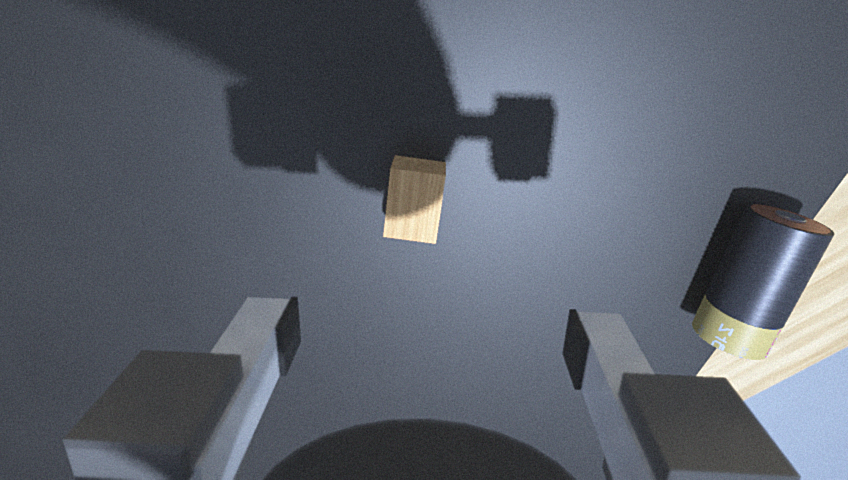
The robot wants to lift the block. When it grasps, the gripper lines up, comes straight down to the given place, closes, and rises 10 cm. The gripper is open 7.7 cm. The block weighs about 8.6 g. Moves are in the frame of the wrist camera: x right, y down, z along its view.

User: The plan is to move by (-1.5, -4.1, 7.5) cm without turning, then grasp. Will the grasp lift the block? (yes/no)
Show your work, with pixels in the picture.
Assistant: Open fingertips: (305, 198) and (483, 205)
Their height above the table: 1.3 cm
Way in: clear.
The fingers overlap it by 0.7 cm from their tips.
Width at the pads: 2.2 cm
Once gripped, the pads press on it head-on.
Weight: about 8.6 g
Center of mass: (415, 198), 0.1 cm horizontally from the middle of where it's gripped
The pads can hold that.
Answer: yes

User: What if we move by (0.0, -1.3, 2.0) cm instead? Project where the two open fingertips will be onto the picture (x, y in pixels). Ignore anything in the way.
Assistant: (314, 269) and (548, 279)

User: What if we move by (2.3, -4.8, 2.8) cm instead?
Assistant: (386, 167) and (611, 176)

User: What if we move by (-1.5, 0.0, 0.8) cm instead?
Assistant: (256, 314) and (507, 326)

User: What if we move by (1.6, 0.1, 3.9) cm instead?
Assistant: (368, 306) and (581, 316)

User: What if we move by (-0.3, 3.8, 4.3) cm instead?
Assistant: (318, 405) and (526, 415)

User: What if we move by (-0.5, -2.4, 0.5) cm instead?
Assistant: (286, 236) and (544, 247)

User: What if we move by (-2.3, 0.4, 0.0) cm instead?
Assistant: (222, 333) and (487, 345)
